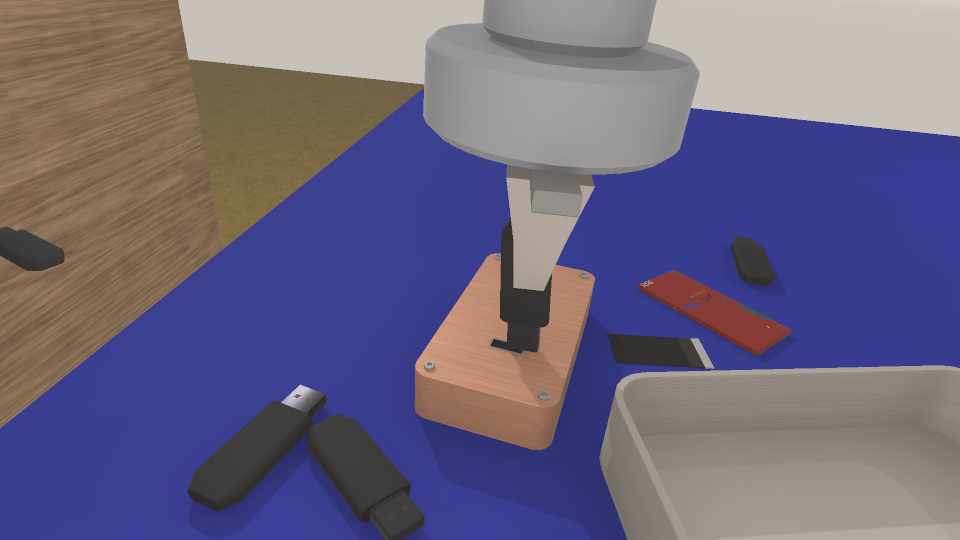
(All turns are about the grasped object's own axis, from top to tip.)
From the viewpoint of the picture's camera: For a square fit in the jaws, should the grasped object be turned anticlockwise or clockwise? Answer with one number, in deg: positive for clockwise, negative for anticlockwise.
-14
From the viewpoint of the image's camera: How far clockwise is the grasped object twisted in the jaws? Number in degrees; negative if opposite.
+14
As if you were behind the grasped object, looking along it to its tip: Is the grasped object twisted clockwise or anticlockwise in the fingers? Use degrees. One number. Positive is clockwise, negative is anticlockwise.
+14
